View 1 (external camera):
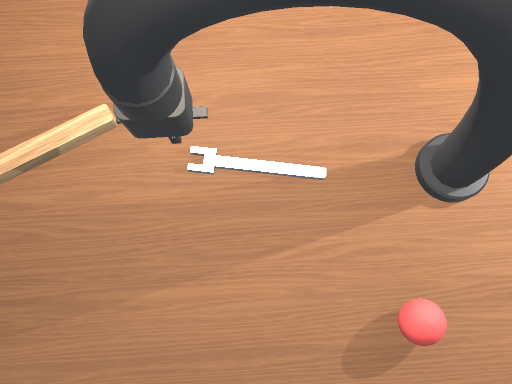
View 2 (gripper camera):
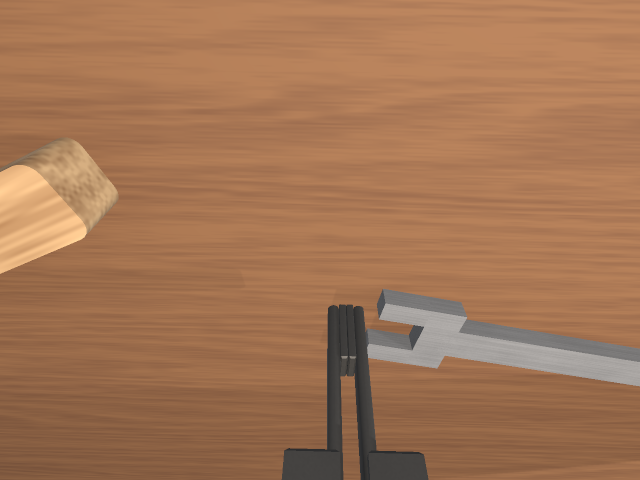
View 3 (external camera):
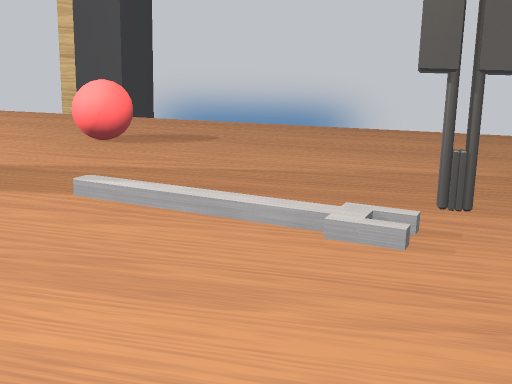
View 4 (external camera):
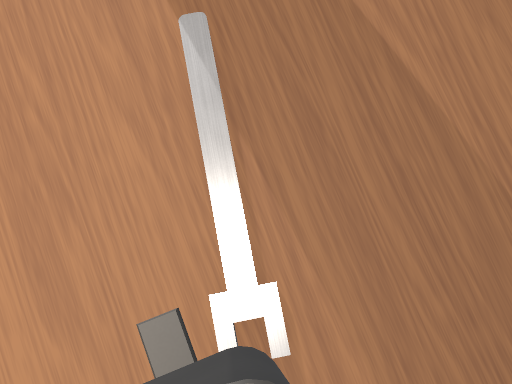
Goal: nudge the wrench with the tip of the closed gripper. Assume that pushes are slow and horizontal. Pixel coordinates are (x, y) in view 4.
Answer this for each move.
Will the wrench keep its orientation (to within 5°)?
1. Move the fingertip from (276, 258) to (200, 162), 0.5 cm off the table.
Yes.
